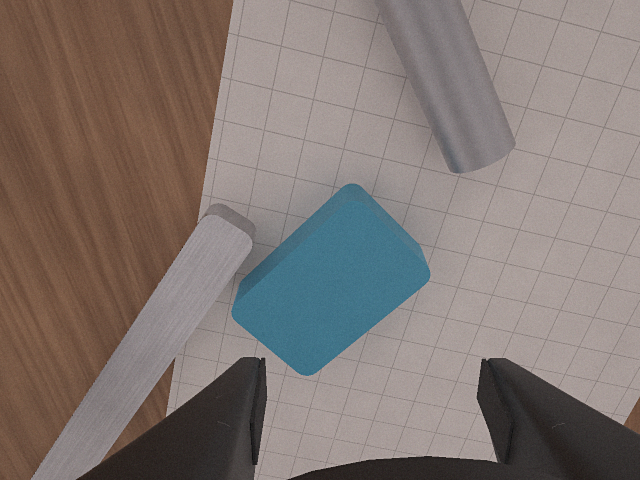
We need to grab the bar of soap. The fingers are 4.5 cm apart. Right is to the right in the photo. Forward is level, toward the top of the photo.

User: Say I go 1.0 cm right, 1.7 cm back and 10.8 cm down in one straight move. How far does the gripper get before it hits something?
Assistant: All the way
